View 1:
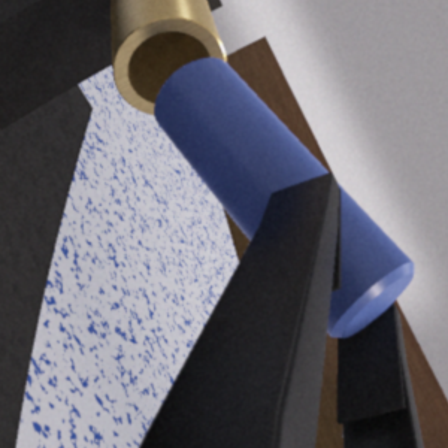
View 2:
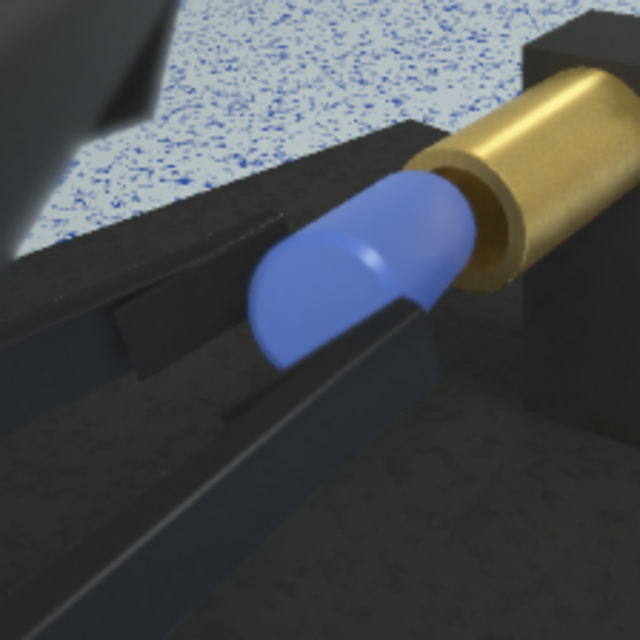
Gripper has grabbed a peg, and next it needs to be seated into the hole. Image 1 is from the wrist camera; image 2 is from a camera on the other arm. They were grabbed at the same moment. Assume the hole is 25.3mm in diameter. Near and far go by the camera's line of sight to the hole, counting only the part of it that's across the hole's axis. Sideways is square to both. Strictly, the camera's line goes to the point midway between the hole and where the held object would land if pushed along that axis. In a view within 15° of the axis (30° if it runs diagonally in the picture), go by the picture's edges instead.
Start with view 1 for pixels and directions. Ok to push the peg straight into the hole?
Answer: No. Tilt the peg's back end 22° left and 18° to the near side, pivoting on its tip. Move the peg 4 mm left and 1 mm to the far side. Then slide it straight in.
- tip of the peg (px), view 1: (190, 90)
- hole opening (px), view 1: (169, 69)
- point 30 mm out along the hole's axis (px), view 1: (181, 128)
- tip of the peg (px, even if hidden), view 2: (416, 228)
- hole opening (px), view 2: (458, 221)
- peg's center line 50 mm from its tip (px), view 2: (361, 277)
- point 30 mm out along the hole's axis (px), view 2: (378, 274)
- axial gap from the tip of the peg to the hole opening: 16 mm
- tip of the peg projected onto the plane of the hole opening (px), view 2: (458, 201)
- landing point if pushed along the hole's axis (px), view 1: (183, 62)
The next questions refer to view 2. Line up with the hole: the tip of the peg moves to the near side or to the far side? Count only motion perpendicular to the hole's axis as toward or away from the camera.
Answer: far side
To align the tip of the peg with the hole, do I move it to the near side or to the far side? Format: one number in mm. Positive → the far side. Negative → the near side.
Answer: 3
